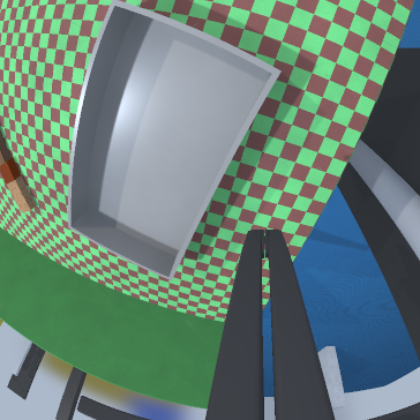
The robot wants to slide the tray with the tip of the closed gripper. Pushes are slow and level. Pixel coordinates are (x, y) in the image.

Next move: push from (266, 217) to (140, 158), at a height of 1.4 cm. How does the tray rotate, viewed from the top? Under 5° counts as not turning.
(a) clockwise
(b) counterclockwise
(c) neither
c
